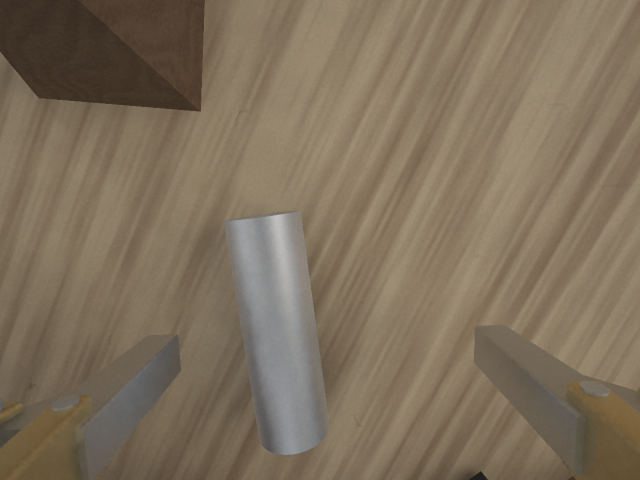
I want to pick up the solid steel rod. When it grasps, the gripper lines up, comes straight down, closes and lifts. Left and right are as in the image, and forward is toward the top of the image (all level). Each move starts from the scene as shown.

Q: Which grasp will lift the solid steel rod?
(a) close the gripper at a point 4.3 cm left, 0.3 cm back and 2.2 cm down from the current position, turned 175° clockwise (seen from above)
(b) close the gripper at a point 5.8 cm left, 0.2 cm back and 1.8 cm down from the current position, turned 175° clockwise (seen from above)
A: (a)

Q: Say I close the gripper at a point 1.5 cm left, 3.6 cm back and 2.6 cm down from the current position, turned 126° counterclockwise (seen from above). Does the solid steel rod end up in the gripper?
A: No.

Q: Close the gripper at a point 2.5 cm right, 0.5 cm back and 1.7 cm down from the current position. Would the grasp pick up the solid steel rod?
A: No

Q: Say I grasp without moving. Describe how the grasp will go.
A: The fingers miss it, and close on air.

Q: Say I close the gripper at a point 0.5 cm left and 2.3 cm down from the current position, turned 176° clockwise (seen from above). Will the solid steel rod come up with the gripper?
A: Yes

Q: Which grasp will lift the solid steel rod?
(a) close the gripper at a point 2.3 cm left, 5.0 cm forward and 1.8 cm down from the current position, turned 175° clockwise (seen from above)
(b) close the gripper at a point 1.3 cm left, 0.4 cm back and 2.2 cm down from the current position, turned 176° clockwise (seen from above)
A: (b)

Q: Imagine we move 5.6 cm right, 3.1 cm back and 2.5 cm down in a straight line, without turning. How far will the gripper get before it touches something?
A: About 2.5 cm
